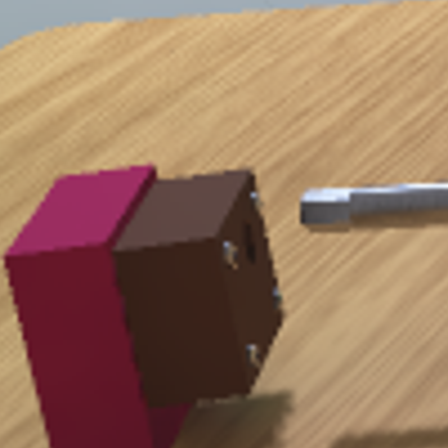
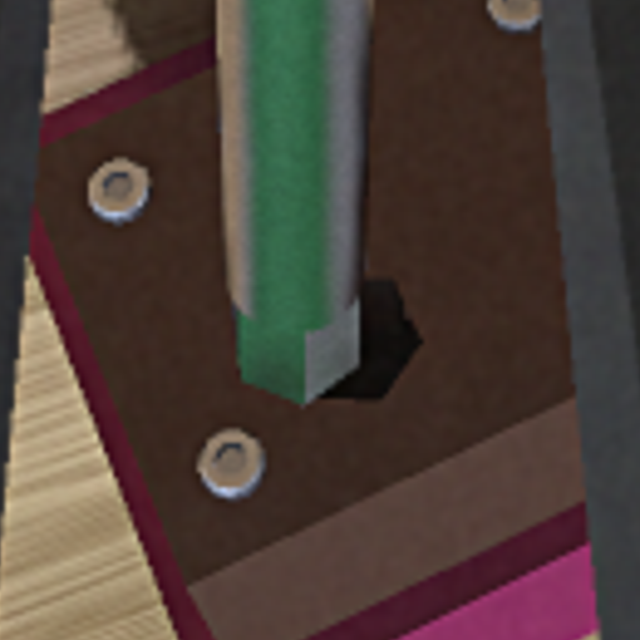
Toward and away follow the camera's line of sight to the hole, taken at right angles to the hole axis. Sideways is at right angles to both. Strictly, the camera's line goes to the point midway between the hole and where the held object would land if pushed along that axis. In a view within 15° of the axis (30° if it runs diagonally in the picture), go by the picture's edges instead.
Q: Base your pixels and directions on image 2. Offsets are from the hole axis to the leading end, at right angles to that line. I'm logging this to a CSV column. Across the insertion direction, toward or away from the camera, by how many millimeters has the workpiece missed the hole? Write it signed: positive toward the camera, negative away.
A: 3.2

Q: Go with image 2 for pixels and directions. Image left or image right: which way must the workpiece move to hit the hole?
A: Image right

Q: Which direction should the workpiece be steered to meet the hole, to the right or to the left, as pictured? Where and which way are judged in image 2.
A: It should be steered to the right.

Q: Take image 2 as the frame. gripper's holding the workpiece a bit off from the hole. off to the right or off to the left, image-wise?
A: to the left

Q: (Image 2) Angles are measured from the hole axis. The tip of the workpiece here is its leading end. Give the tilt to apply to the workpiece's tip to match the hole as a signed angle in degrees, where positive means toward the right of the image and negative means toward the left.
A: +10°

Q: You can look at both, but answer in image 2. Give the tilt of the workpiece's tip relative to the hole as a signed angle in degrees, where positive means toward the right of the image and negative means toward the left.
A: -10°

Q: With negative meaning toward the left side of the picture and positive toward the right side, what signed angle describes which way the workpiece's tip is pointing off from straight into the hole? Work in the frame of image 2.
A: -10°

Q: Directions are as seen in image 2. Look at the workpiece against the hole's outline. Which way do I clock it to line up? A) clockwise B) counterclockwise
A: B

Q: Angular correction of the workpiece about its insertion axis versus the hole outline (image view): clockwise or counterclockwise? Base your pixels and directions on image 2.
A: counterclockwise

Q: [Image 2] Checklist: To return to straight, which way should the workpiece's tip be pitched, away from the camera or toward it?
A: The tip should be pitched 2° away from the camera.
